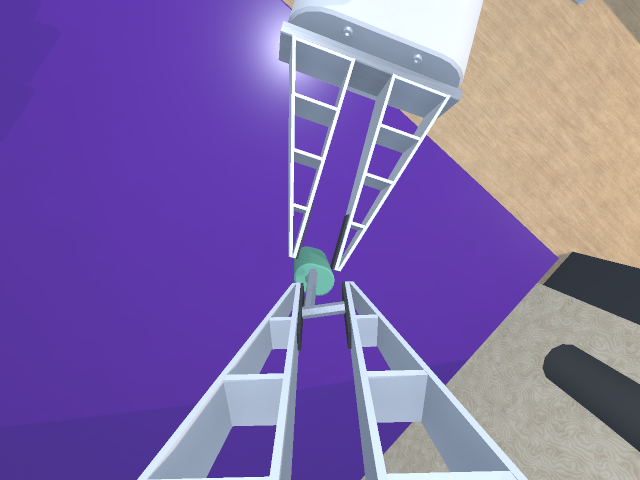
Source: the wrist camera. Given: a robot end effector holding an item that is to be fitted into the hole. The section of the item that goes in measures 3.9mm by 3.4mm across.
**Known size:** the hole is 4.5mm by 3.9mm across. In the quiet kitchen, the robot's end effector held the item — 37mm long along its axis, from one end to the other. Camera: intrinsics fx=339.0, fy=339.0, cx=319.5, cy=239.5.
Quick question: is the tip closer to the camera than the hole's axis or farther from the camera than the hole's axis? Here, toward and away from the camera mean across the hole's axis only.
closer
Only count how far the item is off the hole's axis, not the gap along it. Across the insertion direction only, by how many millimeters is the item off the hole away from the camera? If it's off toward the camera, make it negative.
-3.4 mm
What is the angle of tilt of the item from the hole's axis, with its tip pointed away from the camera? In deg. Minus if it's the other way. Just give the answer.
-4
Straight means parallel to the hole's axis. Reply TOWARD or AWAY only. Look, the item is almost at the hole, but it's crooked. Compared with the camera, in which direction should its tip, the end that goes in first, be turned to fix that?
AWAY
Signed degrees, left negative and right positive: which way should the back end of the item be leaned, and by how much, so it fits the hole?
+7°
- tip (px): (313, 272)
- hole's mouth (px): (309, 279)
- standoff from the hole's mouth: 2.3 mm
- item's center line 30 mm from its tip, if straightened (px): (318, 298)
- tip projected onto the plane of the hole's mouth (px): (312, 270)
